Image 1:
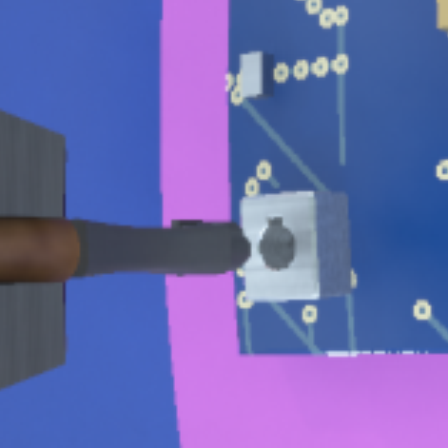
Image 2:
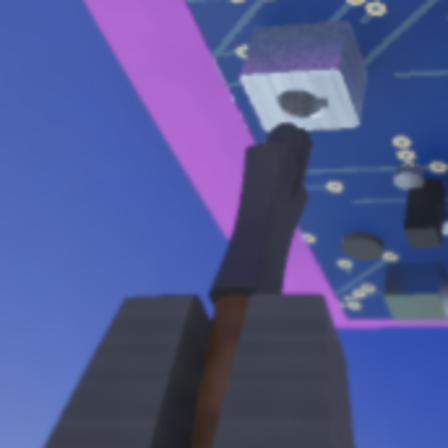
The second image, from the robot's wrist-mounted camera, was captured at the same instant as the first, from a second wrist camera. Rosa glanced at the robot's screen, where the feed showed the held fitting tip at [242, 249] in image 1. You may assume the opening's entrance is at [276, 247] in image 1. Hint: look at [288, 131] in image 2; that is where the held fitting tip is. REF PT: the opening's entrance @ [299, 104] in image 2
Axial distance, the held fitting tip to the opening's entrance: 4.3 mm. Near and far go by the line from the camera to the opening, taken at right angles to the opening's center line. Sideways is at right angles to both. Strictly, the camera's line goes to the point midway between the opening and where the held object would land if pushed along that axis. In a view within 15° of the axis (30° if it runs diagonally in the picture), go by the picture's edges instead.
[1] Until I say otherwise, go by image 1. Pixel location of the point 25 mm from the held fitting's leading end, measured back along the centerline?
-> [29, 249]
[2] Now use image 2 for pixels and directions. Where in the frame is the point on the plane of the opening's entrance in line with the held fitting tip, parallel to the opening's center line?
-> [295, 97]
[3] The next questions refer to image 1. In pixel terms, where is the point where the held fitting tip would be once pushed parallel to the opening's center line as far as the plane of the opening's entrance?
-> [267, 248]
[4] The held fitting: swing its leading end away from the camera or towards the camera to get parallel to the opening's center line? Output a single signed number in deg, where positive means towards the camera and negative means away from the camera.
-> -8
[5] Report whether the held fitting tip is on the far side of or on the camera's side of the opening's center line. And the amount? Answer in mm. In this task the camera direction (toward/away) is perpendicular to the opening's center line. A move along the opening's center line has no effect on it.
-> Far side, 1 mm
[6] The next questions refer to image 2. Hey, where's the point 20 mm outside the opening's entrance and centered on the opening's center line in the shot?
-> [264, 278]
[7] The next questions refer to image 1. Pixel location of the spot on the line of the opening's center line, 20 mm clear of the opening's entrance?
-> [143, 252]
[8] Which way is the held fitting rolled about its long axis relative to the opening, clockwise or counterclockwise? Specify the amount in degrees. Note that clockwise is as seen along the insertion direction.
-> 0 degrees
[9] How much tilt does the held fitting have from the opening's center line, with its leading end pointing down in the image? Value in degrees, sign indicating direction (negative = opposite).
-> 2
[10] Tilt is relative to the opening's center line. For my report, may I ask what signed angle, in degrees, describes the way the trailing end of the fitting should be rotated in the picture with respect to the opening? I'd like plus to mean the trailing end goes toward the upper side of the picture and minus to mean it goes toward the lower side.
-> -2°
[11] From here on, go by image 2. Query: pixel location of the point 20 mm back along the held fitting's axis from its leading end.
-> [249, 297]
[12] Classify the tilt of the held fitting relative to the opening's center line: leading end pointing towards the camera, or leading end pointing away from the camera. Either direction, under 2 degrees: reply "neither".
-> Away
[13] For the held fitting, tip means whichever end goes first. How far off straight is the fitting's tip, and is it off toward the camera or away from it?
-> 8°, away from the camera
